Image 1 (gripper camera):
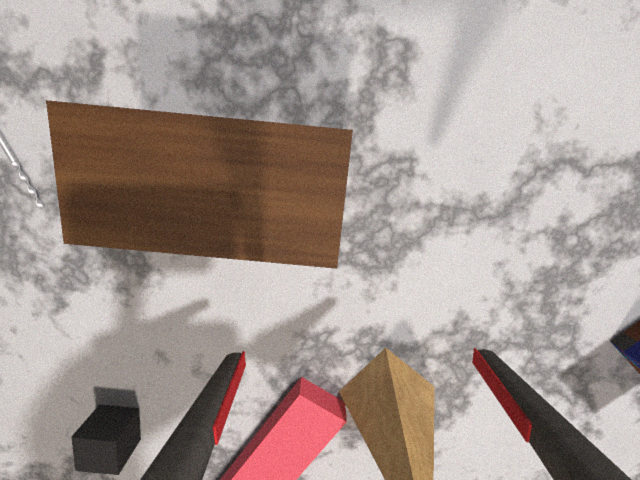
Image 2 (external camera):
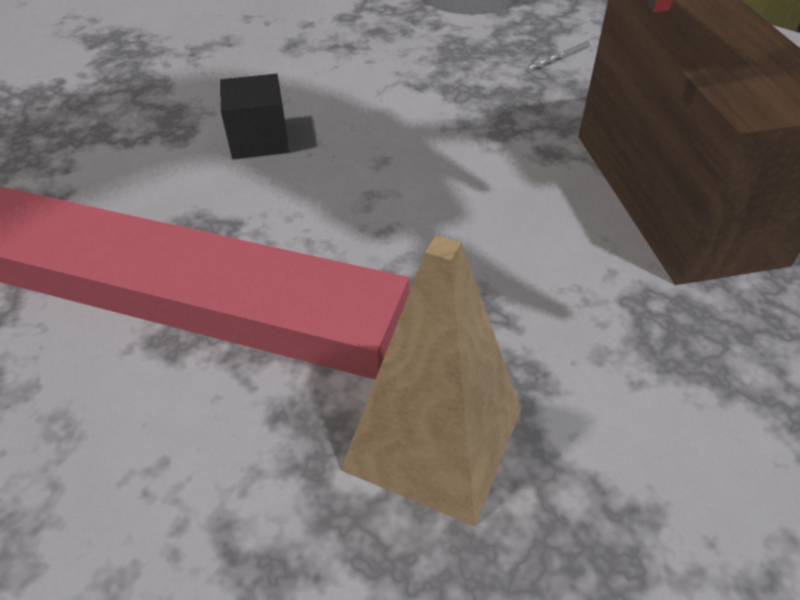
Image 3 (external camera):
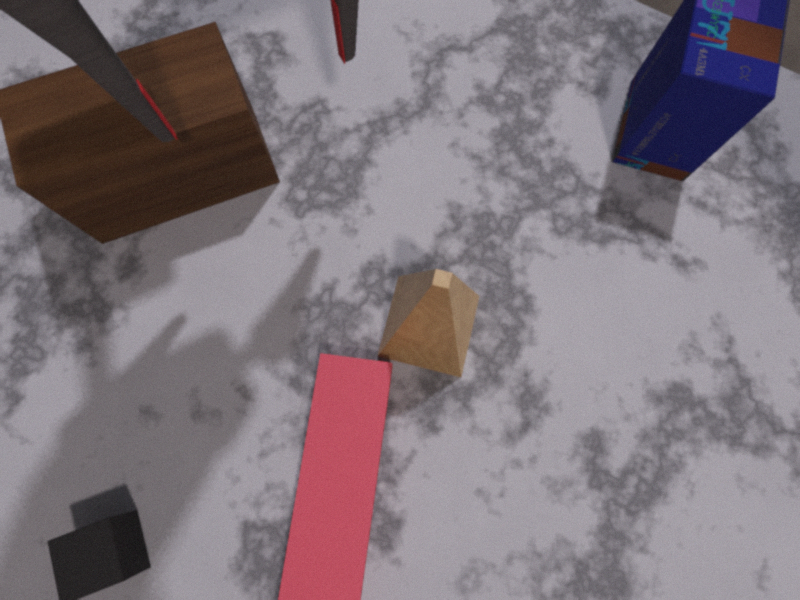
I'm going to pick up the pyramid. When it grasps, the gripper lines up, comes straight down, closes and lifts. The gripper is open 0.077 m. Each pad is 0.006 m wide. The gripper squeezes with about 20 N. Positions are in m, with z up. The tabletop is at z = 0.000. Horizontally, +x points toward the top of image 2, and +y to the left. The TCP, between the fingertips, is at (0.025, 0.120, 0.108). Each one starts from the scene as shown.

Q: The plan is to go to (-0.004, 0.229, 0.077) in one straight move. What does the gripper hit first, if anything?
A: The pyramid

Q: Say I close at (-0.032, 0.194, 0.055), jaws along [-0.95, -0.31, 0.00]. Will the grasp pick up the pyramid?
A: No

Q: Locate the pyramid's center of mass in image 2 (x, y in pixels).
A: (435, 395)

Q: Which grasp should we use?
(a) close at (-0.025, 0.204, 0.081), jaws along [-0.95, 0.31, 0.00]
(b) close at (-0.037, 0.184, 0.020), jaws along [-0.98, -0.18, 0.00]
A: (a)

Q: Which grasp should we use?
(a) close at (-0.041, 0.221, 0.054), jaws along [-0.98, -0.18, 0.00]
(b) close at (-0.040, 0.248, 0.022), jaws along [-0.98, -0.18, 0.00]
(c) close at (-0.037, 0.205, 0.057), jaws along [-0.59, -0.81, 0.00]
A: (c)

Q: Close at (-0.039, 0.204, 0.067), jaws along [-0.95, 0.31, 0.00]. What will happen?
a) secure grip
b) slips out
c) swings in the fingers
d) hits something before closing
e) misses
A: a

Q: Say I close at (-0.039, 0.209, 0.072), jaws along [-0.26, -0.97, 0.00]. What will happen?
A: It's held firmly, and lifts cleanly.

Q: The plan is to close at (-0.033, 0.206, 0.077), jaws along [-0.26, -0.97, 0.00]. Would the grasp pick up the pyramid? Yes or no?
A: Yes

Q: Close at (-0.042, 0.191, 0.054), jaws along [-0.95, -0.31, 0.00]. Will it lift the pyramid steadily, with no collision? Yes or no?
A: No

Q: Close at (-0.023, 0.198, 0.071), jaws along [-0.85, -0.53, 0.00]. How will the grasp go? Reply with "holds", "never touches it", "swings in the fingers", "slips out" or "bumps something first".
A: never touches it

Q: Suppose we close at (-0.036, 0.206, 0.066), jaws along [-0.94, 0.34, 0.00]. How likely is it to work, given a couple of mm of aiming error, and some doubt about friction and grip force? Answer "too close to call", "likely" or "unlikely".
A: likely
